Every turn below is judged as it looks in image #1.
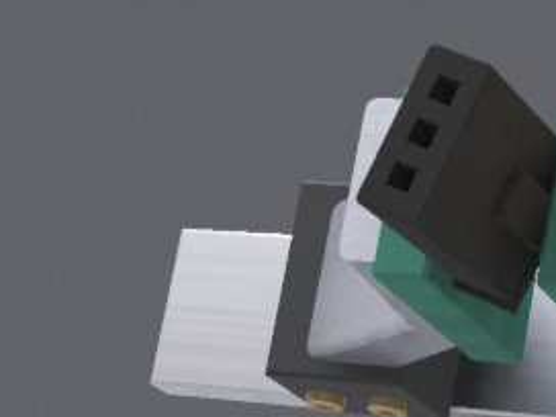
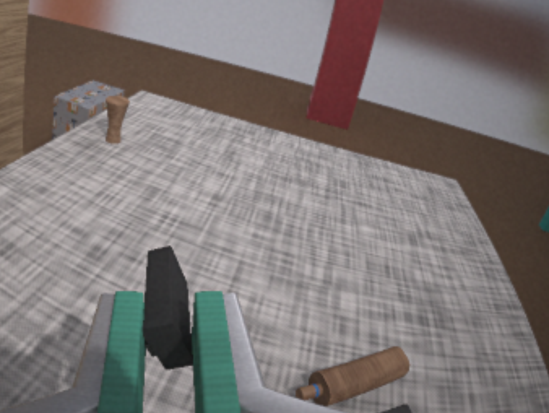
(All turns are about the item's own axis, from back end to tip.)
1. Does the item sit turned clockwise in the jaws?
yes
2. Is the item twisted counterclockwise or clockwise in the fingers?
clockwise
